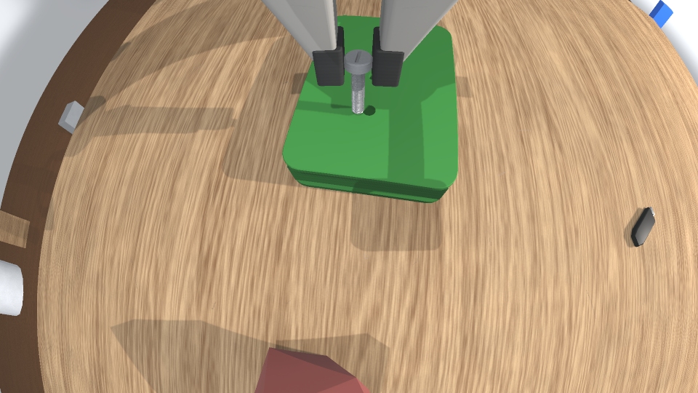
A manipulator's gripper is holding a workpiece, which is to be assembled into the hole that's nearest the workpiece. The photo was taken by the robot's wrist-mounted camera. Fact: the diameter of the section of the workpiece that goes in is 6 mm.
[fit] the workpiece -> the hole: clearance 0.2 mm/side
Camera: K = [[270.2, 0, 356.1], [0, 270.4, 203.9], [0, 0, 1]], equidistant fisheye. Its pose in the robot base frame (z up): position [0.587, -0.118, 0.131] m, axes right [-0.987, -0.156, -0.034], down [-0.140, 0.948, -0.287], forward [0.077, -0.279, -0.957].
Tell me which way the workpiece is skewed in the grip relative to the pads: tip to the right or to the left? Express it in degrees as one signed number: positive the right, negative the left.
0

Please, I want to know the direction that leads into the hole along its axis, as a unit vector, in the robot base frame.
[0.00, 0.00, -1.00]

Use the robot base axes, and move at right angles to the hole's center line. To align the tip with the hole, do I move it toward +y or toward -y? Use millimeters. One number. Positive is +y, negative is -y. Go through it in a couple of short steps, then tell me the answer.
Move to the right ≈ 5.5 mm, along [-0.99, -0.16, 0.00]
Move further from the camera ≈ 0.9 mm, along [0.16, -0.99, 0.00]
y: 5.5 × -0.16 + 0.9 × -0.99 = -1.8 mm
Answer: -1.8

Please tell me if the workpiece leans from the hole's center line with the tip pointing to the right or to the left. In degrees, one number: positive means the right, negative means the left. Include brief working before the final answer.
Tip at (357, 109)
30 mm back along its center line: (358, 61)
If it were straight, that would be at (355, 65)
The difference has a component of 2.5 px to the right
At about 2.52 px/mm, that's 2.5 / 2.52 = 1.0 mm
Its rear end leans asin(1.0 / 30) = 2° that way, so its tip points to the left
Answer: -2

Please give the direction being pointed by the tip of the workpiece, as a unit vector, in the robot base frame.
[0.02, 0.09, -1.00]

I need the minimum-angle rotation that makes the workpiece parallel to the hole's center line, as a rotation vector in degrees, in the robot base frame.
[-5, 1, 0]

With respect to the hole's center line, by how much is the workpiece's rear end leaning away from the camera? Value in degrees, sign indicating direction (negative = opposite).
+5

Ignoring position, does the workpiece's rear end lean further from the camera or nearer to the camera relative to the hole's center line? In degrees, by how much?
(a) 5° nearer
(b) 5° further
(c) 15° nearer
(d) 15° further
b

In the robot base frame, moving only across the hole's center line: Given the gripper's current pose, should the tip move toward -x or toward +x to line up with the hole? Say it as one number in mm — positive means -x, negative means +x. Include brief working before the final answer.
Move to the right ≈ 5.5 mm, along [-0.99, -0.16, 0.00]
Move further from the camera ≈ 0.9 mm, along [0.16, -0.99, 0.00]
x: 5.5 × -0.99 + 0.9 × 0.16 = -5.3 mm
Answer: +5.3

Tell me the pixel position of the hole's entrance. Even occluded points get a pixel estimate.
(369, 110)

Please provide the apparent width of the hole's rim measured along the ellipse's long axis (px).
13 px

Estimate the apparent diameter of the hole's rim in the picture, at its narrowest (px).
10 px

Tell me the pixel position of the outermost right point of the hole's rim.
(375, 110)

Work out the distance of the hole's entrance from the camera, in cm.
13.6 cm

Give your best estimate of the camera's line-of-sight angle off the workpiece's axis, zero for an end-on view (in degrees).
42°

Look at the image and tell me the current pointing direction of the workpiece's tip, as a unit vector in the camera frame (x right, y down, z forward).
[0.00, 0.37, 0.93]

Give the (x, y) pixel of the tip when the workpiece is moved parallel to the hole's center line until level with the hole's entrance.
(358, 111)
